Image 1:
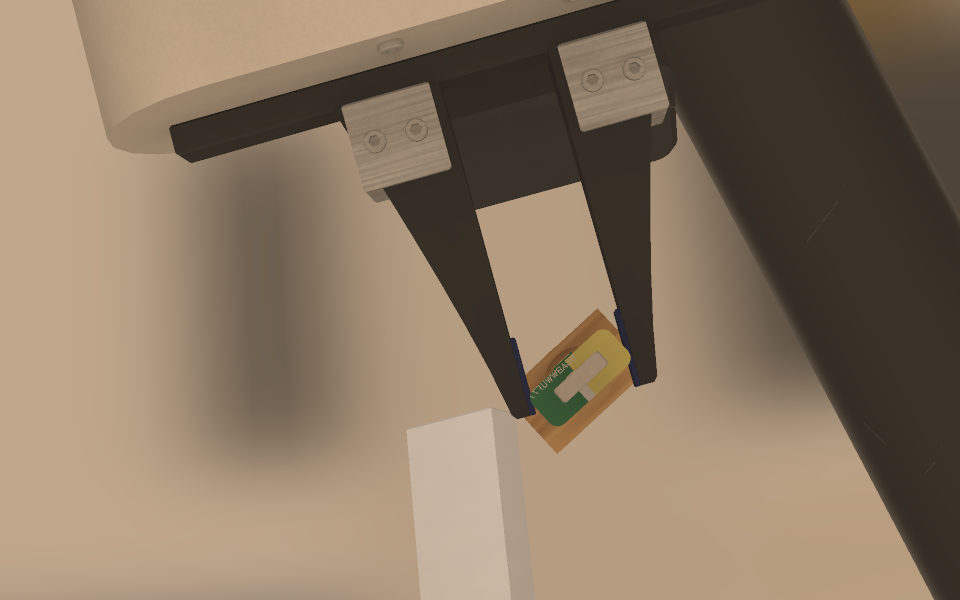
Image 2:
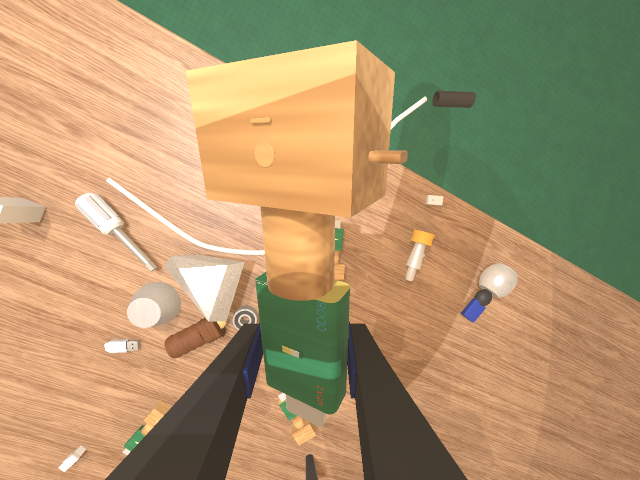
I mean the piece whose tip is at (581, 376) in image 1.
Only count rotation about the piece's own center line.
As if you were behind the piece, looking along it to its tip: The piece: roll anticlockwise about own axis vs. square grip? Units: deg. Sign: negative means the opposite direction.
-27
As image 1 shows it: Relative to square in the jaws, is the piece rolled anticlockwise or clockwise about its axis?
Anticlockwise
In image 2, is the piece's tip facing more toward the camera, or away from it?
Away
